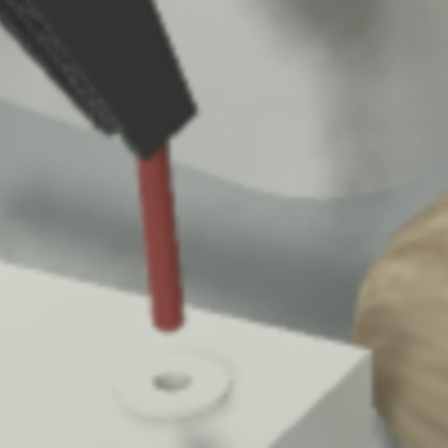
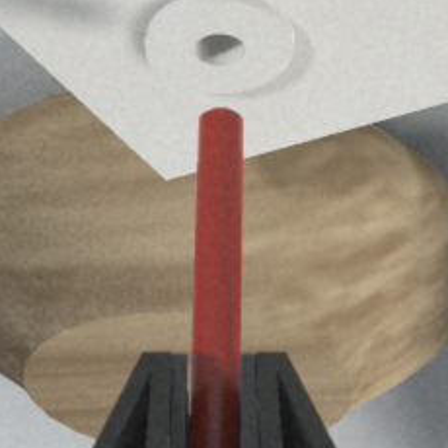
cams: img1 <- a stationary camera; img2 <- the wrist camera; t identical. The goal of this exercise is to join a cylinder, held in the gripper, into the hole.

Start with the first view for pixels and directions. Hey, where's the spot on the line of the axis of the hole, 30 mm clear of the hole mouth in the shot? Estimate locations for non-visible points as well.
[163, 173]
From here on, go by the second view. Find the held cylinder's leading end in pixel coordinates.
[221, 116]
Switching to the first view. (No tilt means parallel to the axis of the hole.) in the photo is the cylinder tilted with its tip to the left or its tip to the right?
right
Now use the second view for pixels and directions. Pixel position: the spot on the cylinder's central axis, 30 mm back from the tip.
[215, 394]
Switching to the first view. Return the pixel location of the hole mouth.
[172, 381]
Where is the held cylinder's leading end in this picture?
[169, 327]
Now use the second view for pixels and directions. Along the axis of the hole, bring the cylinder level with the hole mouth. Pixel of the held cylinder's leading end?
[221, 50]
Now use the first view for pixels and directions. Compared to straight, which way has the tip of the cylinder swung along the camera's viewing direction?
Away from the camera
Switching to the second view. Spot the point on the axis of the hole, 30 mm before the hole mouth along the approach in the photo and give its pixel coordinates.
[218, 321]
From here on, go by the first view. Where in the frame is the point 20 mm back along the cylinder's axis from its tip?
[156, 191]
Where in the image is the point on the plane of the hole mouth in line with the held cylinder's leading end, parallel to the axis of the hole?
[171, 381]
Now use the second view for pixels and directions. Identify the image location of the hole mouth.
[219, 50]
